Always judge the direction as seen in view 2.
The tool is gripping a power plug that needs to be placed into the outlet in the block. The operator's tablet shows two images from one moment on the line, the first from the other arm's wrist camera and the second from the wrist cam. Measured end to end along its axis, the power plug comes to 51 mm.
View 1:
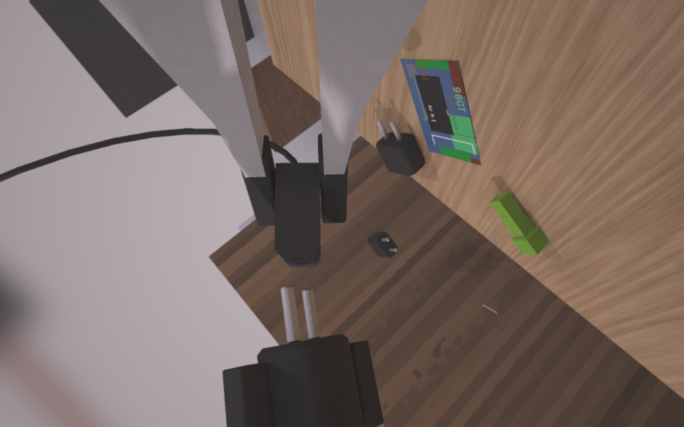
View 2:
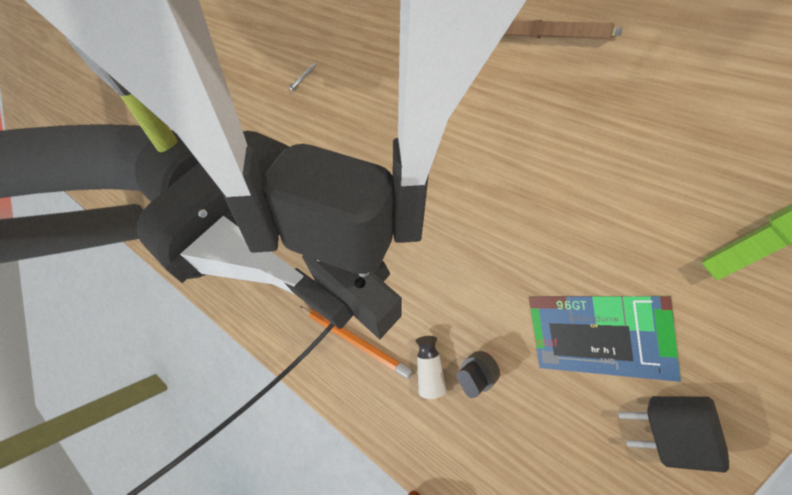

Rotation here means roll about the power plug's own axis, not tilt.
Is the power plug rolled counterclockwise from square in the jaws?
no

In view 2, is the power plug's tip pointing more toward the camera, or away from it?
away
